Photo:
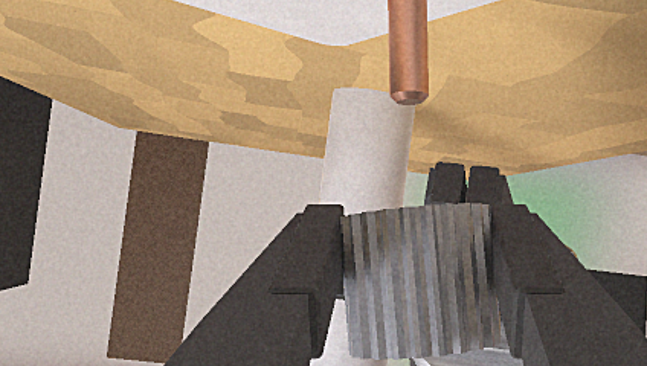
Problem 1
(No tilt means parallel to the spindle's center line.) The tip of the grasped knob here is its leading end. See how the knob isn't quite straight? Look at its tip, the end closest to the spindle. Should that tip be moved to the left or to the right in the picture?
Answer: Right

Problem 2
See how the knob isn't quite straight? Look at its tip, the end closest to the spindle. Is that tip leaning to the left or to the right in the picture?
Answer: Left

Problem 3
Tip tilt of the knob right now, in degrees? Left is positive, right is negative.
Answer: +4°
